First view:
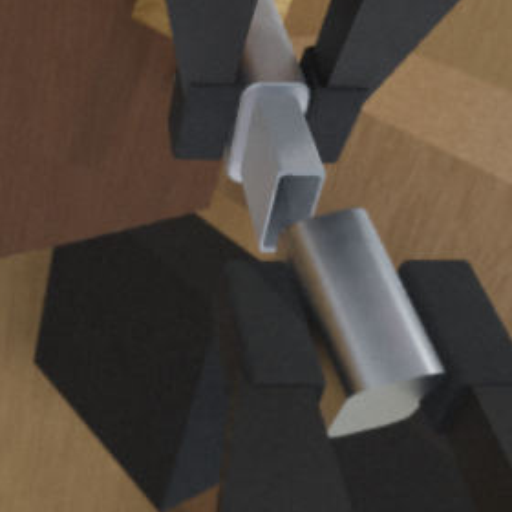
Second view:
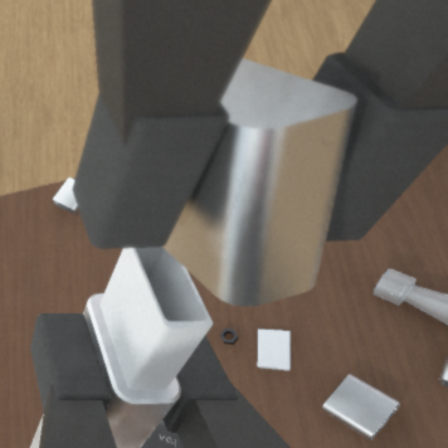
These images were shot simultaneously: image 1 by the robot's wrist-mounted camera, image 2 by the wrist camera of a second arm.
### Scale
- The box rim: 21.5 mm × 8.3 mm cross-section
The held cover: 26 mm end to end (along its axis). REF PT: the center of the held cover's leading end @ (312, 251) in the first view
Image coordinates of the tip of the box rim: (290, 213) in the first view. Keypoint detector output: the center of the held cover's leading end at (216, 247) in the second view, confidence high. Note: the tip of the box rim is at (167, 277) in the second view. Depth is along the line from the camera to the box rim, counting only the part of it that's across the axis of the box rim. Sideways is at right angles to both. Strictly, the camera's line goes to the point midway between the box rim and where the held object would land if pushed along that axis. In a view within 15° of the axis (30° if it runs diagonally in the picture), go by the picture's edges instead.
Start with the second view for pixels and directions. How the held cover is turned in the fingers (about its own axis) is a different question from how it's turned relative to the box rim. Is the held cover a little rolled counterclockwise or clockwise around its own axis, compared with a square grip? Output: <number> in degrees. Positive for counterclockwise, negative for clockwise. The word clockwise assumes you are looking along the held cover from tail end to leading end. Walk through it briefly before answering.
Across its leading end, its midline runs from (174, 259) to (258, 235)
Square in the fingers, that would run from (171, 256) to (262, 238)
So it's rolled about 8° counterclockwise
Answer: 8
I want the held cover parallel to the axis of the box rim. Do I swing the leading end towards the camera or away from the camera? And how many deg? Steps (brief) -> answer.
If it were straight, the held cover would be seen about 50° from end-on
It's seen about 54° from end-on
Its tail end leans 54 - 50 = 4° away from the camera, so its leading end points towards the camera
Answer: 4 degrees away
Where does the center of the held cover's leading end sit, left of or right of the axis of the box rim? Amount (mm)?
4.2 mm right
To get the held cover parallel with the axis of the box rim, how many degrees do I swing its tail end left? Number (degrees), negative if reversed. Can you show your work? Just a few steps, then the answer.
Leading end at (216, 247)
20 mm back along its center line: (228, 127)
If it were straight, that would be at (280, 142)
The difference has a component of 54.2 px left
At about 8.52 px/mm, that's 54.2 / 8.52 = 6.4 mm
Its tail end leans asin(6.4 / 20) = 19° that way, so its leading end points right
Answer: -19
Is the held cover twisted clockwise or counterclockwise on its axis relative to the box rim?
counterclockwise
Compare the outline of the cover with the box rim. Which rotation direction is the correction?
Clockwise
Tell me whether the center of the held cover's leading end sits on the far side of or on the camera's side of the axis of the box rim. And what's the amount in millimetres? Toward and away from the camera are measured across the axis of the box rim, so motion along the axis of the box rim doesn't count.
3.9 mm to the camera's side
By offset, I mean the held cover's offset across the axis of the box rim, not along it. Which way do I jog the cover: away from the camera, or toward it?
away
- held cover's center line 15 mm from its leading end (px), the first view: (350, 337)
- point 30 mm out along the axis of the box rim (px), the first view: (333, 352)
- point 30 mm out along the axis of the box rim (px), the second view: (240, 143)
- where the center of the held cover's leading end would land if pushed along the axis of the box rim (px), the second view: (182, 303)
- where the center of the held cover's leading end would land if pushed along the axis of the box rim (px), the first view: (293, 190)
